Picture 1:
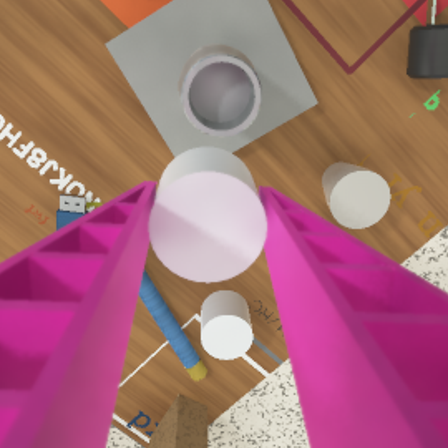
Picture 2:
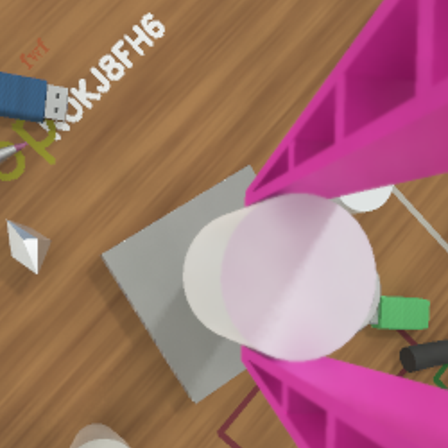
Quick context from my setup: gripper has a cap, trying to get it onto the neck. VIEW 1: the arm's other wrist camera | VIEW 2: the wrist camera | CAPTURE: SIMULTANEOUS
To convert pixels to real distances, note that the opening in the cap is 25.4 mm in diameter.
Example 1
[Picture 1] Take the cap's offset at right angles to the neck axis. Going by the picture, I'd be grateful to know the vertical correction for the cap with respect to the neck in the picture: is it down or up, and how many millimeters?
Up, 28.2 mm
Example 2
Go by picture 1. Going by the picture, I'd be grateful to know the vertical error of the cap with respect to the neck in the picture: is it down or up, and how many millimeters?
Down, 28.2 mm
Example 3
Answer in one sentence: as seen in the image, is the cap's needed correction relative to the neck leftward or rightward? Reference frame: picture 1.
Its needed correction is rightward.
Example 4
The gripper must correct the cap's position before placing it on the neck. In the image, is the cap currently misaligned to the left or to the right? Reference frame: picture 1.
To the left
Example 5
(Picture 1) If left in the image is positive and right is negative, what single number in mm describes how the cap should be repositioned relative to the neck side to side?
-4.8 mm
